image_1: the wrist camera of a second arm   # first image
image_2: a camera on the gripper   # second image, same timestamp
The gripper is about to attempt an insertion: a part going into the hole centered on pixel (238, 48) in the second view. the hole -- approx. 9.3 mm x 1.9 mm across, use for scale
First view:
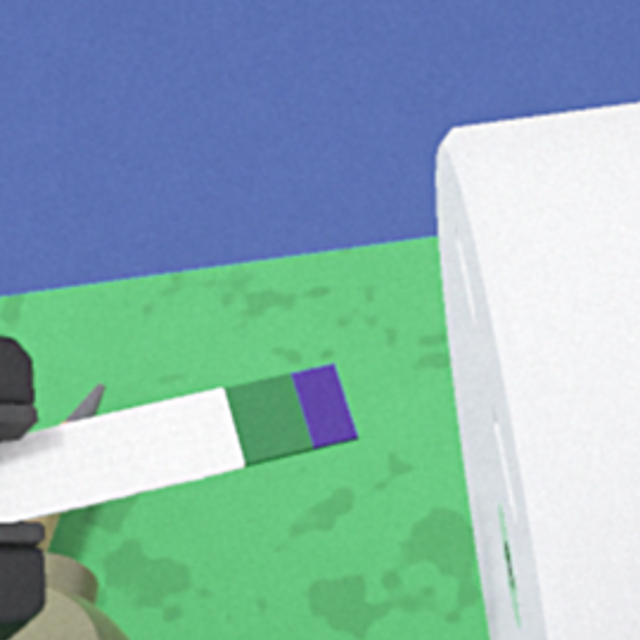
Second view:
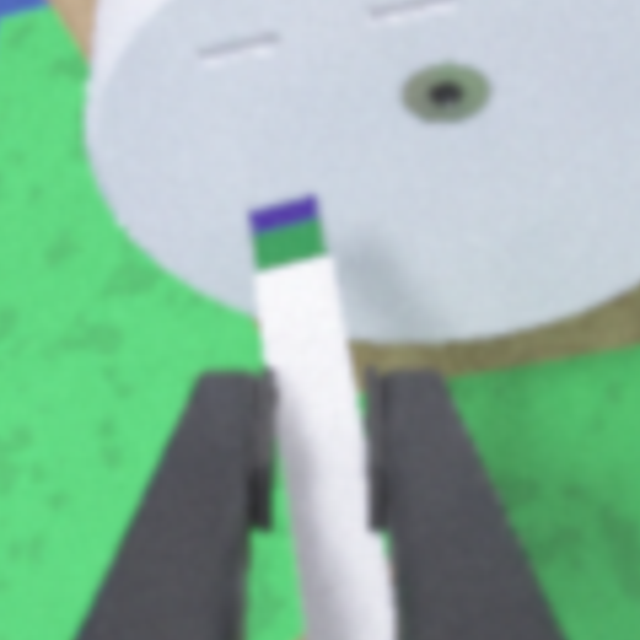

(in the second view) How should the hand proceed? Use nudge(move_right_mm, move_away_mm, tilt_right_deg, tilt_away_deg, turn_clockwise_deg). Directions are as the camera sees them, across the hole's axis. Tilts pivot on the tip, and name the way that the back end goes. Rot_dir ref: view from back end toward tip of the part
nudge(-5.3, -12.4, -7, 8, -5)
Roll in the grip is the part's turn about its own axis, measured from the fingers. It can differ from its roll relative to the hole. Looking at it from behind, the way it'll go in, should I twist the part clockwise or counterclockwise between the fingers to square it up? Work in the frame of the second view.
clockwise
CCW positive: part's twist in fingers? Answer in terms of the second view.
+13°
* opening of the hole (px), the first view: [465, 275]
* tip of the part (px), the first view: [346, 400]
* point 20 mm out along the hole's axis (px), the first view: [223, 311]
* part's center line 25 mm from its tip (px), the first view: [53, 469]
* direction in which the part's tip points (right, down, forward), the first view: [0.93, -0.19, 0.31]
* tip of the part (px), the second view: [282, 203]
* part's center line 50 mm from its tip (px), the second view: [343, 587]
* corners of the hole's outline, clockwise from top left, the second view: [195, 52], [276, 33], [281, 45], [201, 64]
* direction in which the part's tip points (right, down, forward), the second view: [-0.13, -0.73, 0.67]
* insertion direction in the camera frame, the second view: [0.00, -0.82, 0.57]
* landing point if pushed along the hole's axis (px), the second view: [283, 127]
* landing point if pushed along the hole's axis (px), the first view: [473, 380]
